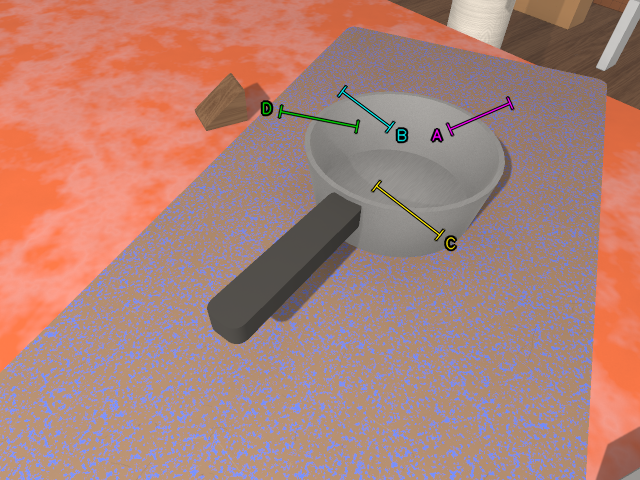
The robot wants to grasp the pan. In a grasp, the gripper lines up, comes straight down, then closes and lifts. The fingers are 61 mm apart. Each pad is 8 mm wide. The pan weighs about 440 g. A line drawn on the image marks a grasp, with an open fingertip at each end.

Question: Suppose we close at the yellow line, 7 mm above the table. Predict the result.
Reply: A finger hits the pan on the way in.
